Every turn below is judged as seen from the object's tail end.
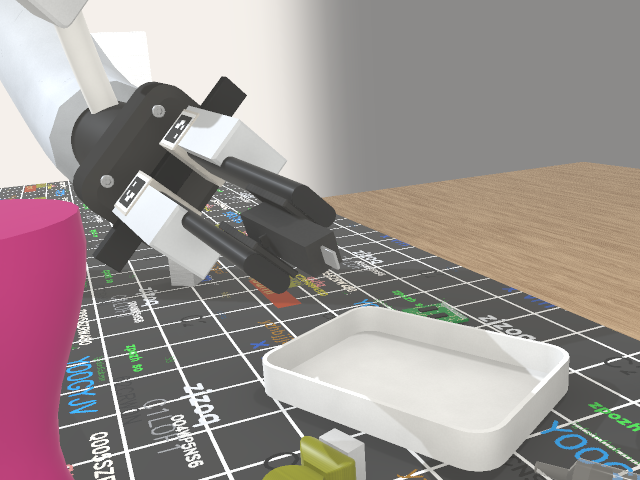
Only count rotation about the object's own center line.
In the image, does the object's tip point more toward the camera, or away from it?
toward
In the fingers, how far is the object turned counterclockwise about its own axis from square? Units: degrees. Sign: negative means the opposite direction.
31
